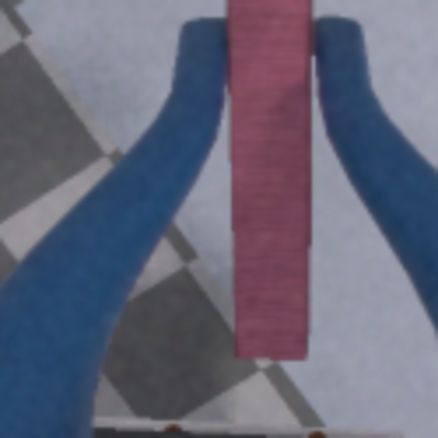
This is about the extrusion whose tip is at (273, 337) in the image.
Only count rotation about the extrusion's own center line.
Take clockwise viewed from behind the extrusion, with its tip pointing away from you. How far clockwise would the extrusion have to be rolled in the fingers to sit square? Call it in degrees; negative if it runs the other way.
-5
